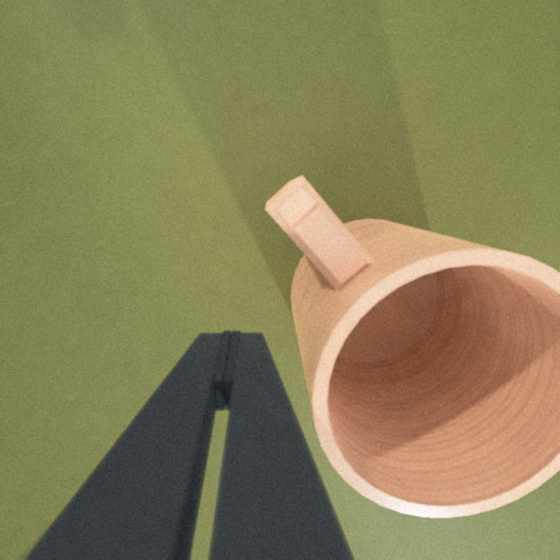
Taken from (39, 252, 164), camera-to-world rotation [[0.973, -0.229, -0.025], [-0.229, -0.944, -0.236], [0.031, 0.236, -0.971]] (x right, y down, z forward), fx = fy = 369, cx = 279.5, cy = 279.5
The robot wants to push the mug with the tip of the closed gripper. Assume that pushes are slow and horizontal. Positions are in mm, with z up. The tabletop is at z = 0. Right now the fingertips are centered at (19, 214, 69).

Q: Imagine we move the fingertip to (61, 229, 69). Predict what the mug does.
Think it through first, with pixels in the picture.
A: The push goes from (232, 344) to (373, 259).
In the picture, it goes mostly right.
The center of mass is at (382, 311). Projected to the push's height, it's at (416, 347).
The push's line passes above the center of mass.
Pushing right, above the center of mass, turns it clockwise.
Answer: It slides, and turns clockwise by about 30° (seen from above).

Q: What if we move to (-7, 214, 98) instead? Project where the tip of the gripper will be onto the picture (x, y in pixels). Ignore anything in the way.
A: (91, 430)

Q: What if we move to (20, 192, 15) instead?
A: (258, 340)
